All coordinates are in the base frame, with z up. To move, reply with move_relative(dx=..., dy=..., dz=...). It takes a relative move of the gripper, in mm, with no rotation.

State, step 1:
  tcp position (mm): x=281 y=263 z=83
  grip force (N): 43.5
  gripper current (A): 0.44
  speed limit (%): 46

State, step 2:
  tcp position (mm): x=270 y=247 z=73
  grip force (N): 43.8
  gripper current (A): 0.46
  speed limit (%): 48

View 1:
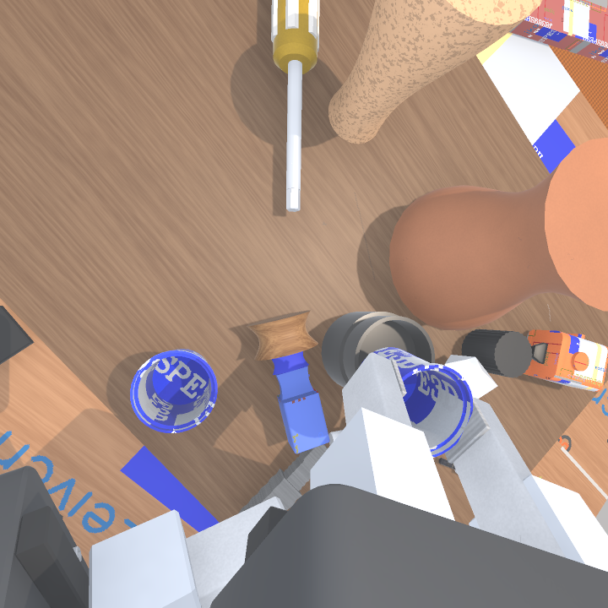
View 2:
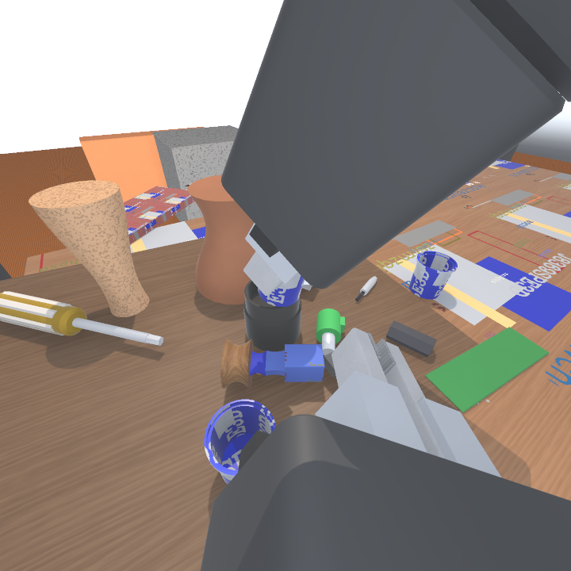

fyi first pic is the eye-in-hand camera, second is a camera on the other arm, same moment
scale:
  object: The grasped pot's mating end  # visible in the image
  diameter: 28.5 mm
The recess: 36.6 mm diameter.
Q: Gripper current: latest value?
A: 0.46 A
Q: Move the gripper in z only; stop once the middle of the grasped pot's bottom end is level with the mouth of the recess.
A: move_relative(dx=0, dy=0, dz=-7)
